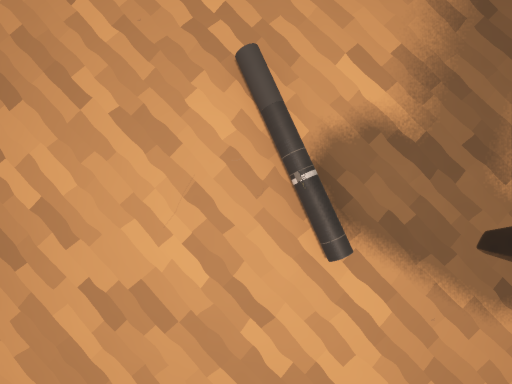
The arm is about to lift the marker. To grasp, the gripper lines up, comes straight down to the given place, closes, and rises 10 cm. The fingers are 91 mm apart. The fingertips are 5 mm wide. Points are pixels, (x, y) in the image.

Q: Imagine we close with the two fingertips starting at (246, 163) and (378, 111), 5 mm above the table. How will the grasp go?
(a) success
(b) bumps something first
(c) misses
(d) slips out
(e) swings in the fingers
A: a
